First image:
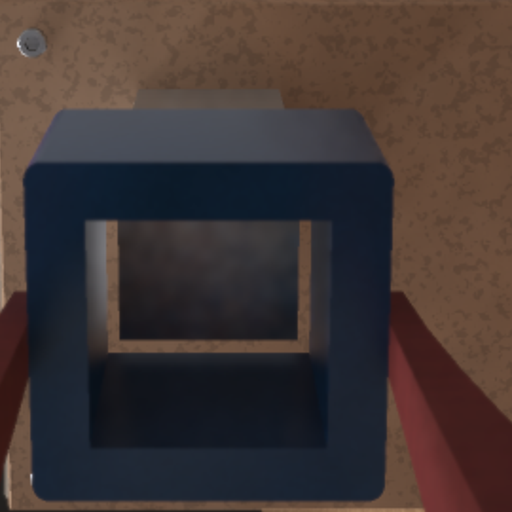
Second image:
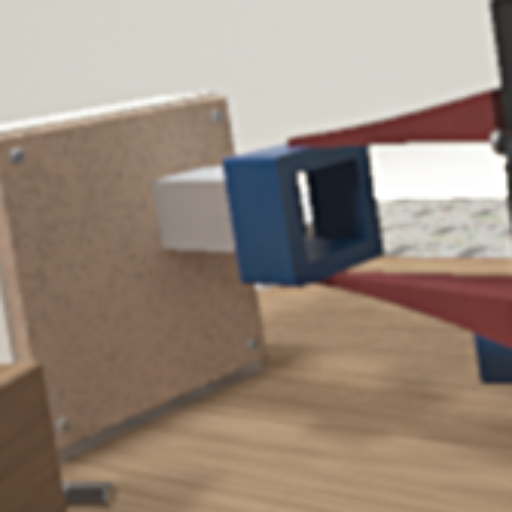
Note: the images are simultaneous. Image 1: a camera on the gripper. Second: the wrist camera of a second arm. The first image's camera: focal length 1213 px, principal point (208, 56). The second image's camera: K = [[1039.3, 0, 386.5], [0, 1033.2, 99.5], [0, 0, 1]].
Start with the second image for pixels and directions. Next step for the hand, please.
It's lined up and straight, so slide it straight on.

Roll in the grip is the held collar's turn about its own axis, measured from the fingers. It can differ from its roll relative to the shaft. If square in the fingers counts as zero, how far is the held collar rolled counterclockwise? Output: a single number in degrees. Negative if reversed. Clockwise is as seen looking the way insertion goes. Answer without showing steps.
0

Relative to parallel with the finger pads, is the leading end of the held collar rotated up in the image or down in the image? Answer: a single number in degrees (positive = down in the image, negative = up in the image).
0

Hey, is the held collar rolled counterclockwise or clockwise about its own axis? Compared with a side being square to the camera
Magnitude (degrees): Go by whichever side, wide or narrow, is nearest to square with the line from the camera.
Counterclockwise, 13°

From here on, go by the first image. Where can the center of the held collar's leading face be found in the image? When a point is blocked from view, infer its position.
(208, 256)

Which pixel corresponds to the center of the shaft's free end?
(208, 255)

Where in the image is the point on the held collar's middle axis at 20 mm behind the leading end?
(208, 334)

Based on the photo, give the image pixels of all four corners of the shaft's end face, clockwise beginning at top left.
(116, 168), (300, 168), (297, 340), (119, 340)

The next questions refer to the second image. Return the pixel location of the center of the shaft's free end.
(276, 207)

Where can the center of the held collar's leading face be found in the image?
(277, 207)

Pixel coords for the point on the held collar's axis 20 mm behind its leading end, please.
(332, 208)

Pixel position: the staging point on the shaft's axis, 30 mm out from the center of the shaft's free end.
(360, 208)

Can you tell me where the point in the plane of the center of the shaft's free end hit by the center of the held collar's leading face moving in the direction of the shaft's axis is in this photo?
(276, 207)

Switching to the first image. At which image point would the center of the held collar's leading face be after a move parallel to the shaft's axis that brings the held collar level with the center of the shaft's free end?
(208, 255)
